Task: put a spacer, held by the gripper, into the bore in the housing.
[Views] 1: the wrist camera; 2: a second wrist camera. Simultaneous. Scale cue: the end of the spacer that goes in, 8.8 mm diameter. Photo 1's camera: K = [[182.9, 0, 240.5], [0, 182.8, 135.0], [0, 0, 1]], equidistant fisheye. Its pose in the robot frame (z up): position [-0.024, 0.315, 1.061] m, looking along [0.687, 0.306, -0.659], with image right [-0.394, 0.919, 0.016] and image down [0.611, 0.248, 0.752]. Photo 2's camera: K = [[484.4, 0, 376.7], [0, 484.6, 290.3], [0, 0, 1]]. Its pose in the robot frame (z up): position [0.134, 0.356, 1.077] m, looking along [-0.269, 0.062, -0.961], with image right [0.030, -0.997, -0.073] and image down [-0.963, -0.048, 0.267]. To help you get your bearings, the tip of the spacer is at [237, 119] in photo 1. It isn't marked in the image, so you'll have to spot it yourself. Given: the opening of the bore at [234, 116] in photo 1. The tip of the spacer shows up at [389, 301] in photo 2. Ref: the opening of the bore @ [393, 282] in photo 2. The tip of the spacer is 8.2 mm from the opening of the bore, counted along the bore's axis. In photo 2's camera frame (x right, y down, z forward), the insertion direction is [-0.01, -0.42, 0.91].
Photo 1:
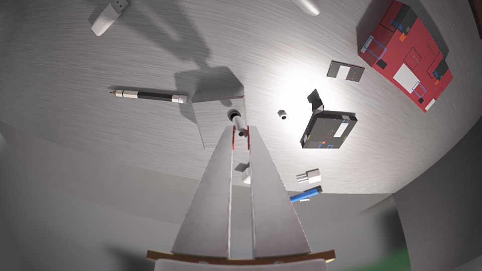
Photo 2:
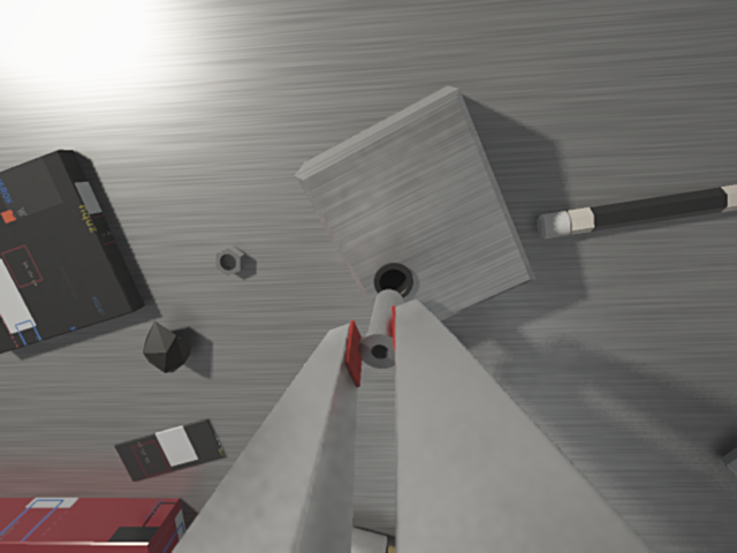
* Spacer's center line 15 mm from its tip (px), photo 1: [239, 127]
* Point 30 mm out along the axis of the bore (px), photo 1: [233, 135]
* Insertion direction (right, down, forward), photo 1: [0.00, -0.62, 0.78]
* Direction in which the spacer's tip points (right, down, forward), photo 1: [-0.17, -0.57, 0.81]
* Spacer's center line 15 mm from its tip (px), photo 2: [384, 329]
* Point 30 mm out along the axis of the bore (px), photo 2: [397, 327]
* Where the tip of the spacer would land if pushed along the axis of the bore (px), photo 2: [388, 290]
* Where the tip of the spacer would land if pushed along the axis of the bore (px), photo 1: [237, 115]
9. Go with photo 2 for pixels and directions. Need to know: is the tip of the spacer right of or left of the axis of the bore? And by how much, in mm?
1.8 mm left
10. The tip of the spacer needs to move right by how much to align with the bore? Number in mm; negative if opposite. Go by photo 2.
1.8
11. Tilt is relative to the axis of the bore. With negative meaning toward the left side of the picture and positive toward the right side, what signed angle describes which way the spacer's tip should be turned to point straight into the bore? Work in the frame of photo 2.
-8°
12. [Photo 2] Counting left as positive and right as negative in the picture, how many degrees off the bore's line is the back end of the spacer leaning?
8°
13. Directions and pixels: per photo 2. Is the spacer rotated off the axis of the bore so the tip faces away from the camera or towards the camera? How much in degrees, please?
6 degrees towards
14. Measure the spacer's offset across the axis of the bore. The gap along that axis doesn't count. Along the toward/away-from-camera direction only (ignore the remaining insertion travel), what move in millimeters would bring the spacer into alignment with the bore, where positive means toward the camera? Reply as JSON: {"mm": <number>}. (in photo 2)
{"mm": 2.7}
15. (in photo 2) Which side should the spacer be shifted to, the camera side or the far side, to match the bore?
The camera side, 2.7 mm.
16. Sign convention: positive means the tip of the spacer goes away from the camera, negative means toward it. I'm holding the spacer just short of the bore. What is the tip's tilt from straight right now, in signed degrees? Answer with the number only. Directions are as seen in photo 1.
4
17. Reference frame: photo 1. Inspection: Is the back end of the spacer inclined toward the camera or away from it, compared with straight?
The back end is inclined 4° toward the camera.
